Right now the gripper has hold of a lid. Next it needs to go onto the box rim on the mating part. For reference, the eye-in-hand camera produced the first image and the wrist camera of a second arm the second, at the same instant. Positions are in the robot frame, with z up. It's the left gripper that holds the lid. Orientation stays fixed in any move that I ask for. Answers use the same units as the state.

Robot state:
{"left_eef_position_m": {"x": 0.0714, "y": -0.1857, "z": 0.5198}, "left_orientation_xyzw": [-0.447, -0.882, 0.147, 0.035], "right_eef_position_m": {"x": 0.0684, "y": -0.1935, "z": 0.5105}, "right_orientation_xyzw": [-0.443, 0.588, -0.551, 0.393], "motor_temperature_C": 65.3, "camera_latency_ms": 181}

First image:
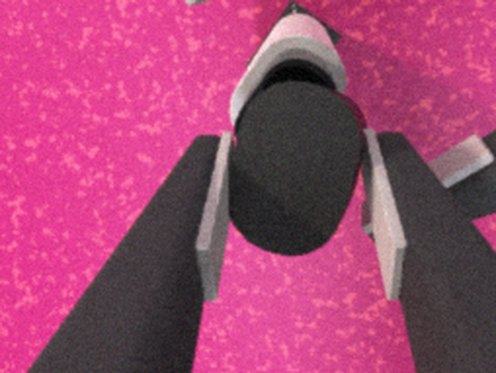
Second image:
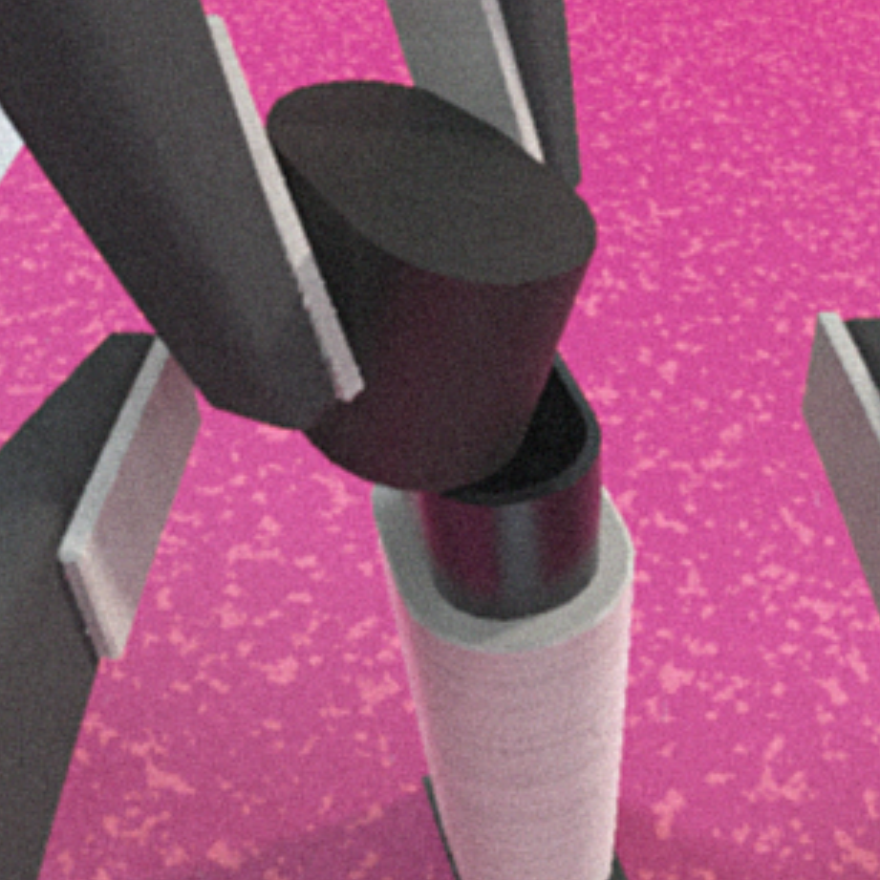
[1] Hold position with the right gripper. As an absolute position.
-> {"x": 0.0684, "y": -0.1935, "z": 0.5105}

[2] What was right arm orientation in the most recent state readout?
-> [-0.443, 0.588, -0.551, 0.393]
